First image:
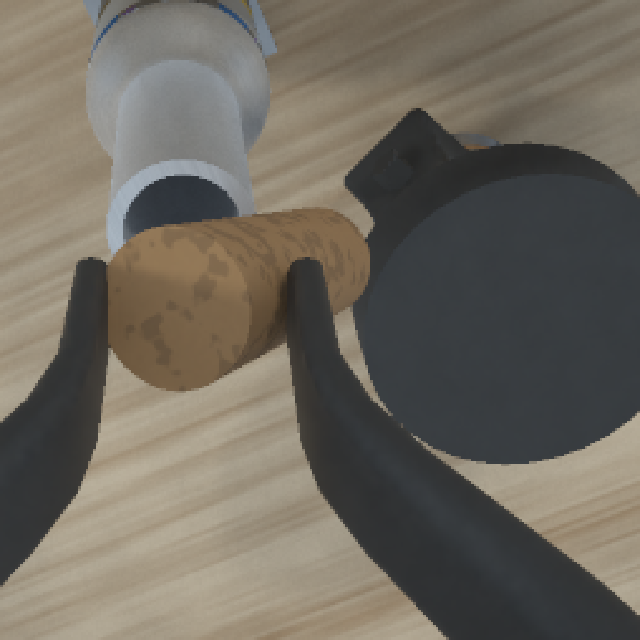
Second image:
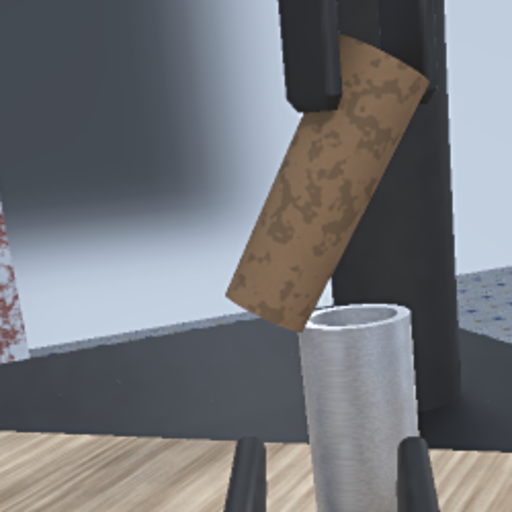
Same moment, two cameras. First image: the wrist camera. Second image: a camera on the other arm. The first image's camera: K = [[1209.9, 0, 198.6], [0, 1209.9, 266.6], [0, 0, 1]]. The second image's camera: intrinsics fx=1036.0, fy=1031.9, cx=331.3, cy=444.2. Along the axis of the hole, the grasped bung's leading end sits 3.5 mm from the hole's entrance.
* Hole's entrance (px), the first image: [182, 230]
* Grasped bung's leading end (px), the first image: [317, 262]
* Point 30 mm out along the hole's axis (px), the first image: [187, 355]
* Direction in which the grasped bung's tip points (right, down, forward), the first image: [0.40, -0.11, 0.91]
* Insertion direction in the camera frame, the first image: [-0.03, -0.43, 0.90]
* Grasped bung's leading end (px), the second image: [264, 312]
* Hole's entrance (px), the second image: [353, 316]
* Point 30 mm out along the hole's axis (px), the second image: [336, 121]
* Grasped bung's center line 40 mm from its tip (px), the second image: [381, 62]
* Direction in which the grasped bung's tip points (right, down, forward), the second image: [-0.44, 0.87, 0.22]
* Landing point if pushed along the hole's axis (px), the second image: [266, 335]
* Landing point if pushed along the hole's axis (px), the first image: [313, 249]
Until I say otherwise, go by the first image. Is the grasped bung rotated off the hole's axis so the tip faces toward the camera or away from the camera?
Away
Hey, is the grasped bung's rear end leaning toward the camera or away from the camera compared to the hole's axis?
Toward
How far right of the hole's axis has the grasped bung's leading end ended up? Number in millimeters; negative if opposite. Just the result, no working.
+15.3
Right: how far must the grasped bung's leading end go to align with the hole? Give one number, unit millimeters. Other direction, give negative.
-15.3
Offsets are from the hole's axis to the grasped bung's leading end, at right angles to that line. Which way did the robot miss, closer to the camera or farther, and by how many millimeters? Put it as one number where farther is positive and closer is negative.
+5.1 mm
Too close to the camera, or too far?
Too far.
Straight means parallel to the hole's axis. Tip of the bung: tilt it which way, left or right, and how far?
22° to the left
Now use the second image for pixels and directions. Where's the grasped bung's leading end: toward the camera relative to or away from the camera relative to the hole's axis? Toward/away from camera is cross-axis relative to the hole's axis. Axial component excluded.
Toward
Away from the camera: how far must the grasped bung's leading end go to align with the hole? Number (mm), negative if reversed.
+8.4
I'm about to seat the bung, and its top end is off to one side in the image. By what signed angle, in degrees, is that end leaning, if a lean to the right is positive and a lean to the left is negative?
31°
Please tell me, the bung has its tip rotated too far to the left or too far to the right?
Too far to the left.
